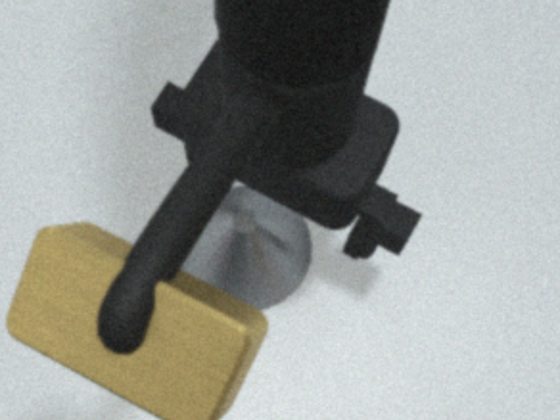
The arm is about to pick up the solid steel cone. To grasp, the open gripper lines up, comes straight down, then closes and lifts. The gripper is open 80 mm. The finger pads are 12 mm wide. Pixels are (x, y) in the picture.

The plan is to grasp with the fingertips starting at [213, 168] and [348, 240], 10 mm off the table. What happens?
It slips out as the fingers close.
